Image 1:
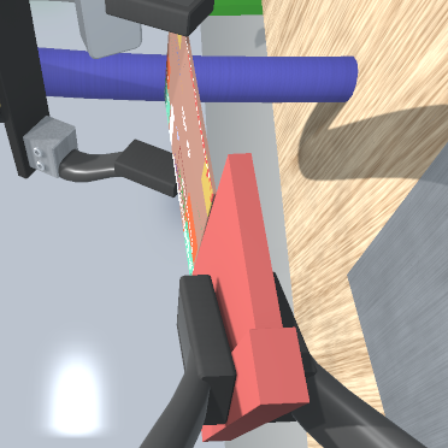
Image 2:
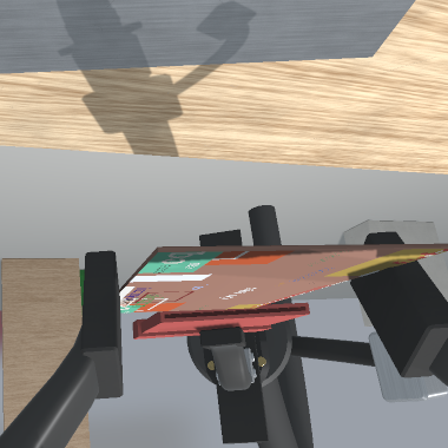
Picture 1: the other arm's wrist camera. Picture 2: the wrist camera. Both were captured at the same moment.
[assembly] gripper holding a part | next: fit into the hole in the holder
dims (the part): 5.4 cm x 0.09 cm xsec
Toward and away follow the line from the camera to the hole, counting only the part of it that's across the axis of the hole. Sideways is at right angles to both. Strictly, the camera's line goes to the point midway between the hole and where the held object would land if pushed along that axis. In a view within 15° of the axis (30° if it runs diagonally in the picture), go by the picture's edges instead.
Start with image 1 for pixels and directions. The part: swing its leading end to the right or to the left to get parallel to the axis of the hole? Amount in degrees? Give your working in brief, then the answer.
Leading end at (201, 245)
50 mm back along its center line: (181, 115)
If it were straight, that would be at (185, 114)
The difference has a component of 4.6 px to the left
At about 3.02 px/mm, that's 4.6 / 3.02 = 1.5 mm
Its rear end leans asin(1.5 / 50) = 2° that way, so its leading end points to the right
Answer: Left, 2 deg
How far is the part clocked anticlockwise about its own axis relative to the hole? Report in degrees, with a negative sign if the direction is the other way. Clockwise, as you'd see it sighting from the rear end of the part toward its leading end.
-1
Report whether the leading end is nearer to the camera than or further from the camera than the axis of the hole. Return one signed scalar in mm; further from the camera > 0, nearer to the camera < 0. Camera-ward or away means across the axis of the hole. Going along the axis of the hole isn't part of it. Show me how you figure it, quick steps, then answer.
Image 1: leading end at (201, 245), hole at (214, 228)
Image 2: leading end at (179, 309), hole at (237, 312)
Let g be the gap along the axis, d the offset away from image 1's camera, and s the offset to the right in image 1
s ≈ -4.0 mm
In image 1 it looks -4.4 mm out along the axis: 0.88 g - 0.48 d - 0.01 s = -4.4
In image 2 it looks -17.7 mm out along the axis: 0.41 g - 0.81 d + 0.43 s = -17.7
Solving: g = 7.9 mm, d = 23.7 mm
Answer: 23.7
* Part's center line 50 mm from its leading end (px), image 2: (234, 284)
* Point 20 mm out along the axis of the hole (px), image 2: (261, 303)
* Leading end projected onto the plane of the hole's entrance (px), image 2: (173, 312)
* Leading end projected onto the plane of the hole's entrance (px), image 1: (204, 269)
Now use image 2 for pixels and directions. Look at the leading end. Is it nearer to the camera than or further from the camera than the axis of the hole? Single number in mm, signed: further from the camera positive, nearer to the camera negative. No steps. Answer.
-22.3
